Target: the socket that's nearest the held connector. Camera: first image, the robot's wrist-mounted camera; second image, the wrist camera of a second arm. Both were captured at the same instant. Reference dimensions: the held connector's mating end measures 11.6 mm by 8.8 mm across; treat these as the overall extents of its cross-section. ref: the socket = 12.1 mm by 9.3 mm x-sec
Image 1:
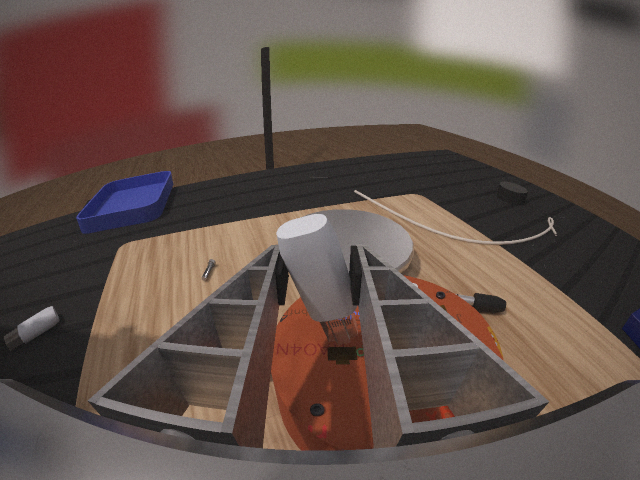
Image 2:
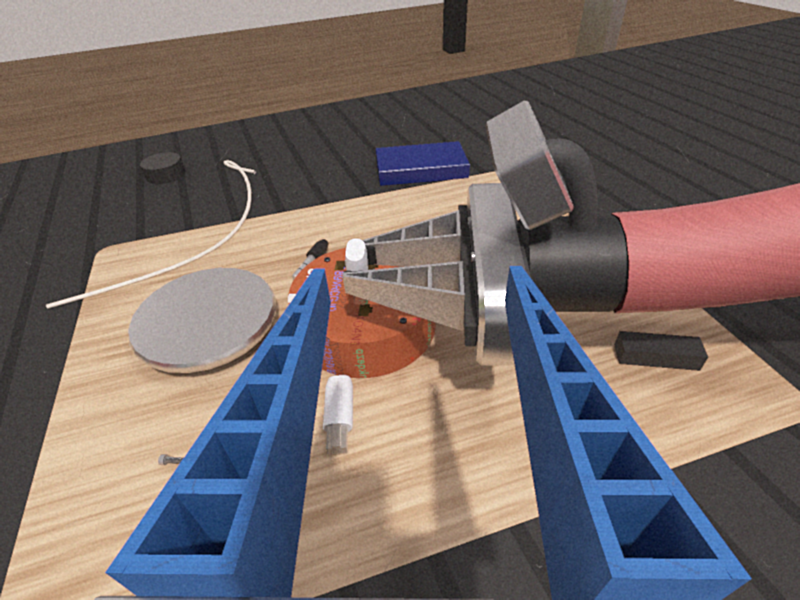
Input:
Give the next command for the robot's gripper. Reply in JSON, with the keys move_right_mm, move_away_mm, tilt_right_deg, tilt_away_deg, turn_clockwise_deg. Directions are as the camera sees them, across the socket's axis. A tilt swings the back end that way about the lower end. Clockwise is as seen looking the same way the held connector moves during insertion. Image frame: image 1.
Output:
{"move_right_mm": 0.3, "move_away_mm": -1.3, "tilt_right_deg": 16, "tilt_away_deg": 6, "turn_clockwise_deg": 0}
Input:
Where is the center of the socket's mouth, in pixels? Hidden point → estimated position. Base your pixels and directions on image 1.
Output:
(342, 353)
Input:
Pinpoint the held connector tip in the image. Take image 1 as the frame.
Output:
(343, 332)
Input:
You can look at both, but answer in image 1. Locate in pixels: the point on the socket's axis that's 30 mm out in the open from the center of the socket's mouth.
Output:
(346, 300)
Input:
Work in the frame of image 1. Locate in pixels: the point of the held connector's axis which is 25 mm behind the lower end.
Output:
(325, 289)
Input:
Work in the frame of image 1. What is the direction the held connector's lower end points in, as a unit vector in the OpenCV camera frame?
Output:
[0.28, 0.79, 0.55]
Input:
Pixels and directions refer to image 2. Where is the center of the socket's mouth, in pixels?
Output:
(364, 309)
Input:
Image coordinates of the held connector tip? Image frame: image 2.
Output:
(360, 297)
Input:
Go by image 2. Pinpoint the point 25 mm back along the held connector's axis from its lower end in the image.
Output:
(358, 275)
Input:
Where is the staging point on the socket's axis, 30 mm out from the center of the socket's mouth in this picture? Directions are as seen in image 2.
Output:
(359, 275)
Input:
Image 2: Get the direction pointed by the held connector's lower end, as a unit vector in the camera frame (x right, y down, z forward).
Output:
[-0.01, 0.52, 0.86]
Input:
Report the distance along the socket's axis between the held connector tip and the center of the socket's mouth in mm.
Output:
11.6 mm
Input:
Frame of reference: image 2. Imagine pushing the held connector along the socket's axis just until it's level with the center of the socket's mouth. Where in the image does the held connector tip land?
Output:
(362, 310)
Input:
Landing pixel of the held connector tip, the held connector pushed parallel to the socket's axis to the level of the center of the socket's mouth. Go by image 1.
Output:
(341, 351)
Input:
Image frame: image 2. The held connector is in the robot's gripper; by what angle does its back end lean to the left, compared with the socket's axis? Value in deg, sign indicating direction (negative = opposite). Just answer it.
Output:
-1
